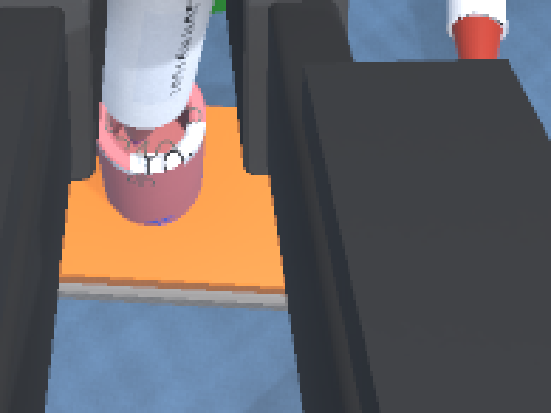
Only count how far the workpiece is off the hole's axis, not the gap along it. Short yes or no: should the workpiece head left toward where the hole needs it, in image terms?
No
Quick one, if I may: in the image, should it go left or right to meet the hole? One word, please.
right
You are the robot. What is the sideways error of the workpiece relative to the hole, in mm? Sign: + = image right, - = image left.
-3 mm
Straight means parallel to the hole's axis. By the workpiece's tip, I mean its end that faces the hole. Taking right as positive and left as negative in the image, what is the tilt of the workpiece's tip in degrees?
-4.4°
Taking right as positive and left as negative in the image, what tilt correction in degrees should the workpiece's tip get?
4.4°
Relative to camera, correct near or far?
Far
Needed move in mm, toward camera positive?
-11 mm
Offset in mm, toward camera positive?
11 mm
